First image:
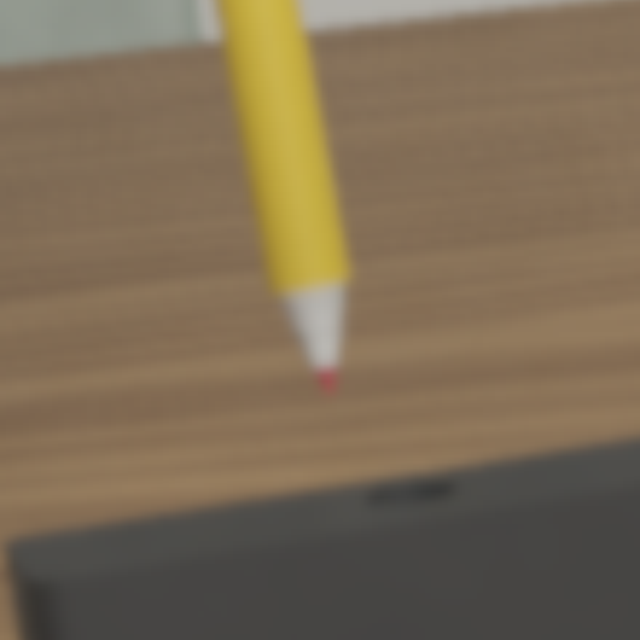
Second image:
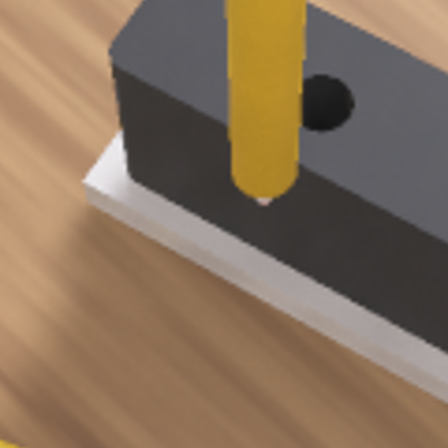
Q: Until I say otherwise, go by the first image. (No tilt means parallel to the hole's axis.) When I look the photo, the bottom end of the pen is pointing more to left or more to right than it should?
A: right
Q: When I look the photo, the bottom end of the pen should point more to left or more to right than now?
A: left
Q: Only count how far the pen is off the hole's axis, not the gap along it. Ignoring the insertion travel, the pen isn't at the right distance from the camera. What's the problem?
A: It's too far from the camera.
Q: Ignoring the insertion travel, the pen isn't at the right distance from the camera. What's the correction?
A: Bring it closer to the camera.
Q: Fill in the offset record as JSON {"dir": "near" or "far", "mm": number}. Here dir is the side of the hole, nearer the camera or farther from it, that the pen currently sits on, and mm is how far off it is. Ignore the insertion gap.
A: {"dir": "far", "mm": 19.7}
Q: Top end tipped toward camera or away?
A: away
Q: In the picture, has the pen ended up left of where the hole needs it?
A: Yes
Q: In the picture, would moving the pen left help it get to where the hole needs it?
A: No
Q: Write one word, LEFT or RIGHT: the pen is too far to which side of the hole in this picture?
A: LEFT
